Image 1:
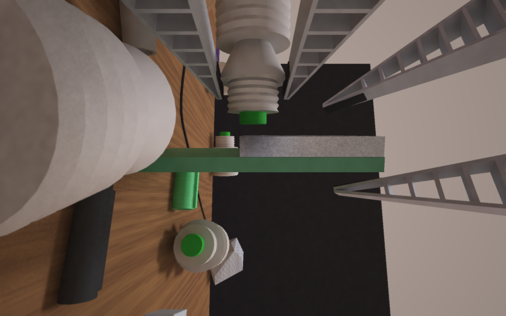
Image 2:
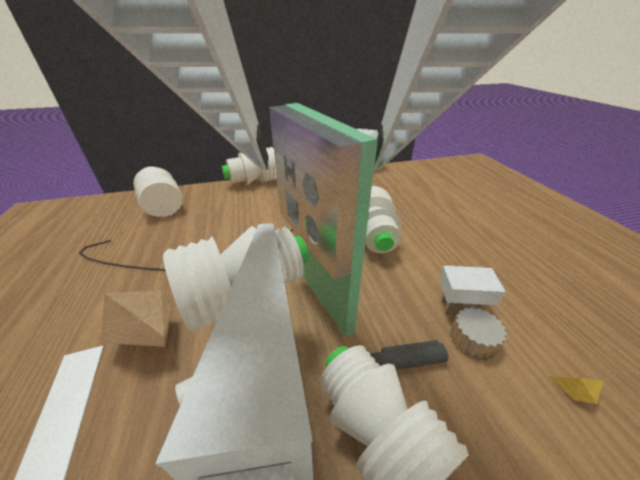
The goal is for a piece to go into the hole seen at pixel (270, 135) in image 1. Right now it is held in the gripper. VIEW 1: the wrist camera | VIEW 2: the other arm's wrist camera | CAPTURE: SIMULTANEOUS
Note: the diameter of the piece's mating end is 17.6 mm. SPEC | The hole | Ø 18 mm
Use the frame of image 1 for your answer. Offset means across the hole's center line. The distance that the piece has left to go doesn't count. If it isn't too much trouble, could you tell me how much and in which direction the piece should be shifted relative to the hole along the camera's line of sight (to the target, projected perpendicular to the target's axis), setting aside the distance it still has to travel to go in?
2.5 mm away from the camera
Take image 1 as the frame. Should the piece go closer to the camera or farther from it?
Farther
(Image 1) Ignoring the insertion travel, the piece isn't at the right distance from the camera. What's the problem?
It's too close to the camera.
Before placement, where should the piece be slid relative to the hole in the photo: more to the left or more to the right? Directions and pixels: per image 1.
It should be slid more to the right.
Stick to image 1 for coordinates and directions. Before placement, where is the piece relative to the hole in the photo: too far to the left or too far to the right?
It's too far to the left.
